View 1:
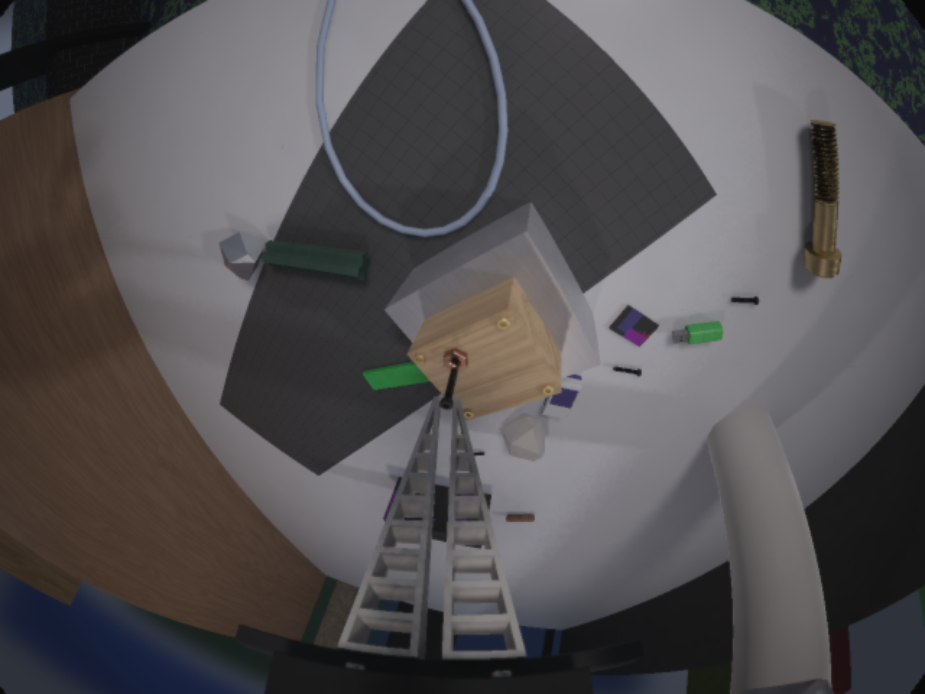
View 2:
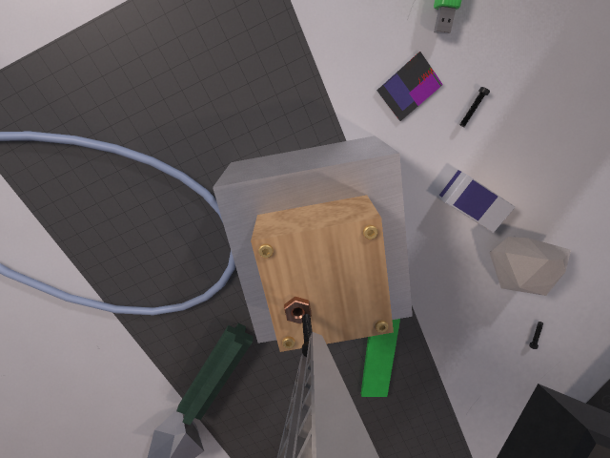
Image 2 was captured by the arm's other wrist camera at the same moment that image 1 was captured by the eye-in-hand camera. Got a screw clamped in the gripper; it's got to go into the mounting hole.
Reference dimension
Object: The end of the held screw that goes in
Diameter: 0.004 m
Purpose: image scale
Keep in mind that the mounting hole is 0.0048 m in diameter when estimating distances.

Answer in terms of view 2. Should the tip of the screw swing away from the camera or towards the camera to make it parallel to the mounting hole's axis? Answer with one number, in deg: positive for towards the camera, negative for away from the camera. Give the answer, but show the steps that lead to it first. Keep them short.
Tip at [306, 317]
10 mm back along its center line: [307, 330]
If it were straight, that would be at [306, 331]
The difference has a component of 1.1 px towards the camera
At about 1.87 px/mm, that's 1.1 / 1.87 = 0.6 mm
Its back end leans asin(0.6 / 10) = 3° that way, so its tip points away from the camera
Final answer: 3

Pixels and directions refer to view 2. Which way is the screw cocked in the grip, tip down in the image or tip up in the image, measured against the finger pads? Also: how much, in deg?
Up, 8°
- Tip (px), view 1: [454, 370]
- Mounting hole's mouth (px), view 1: [454, 362]
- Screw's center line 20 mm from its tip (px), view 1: [447, 398]
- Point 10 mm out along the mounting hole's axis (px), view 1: [450, 376]
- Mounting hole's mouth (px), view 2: [297, 313]
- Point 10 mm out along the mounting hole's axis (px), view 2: [298, 326]
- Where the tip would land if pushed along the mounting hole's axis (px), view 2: [306, 315]
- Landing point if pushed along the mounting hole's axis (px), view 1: [455, 368]
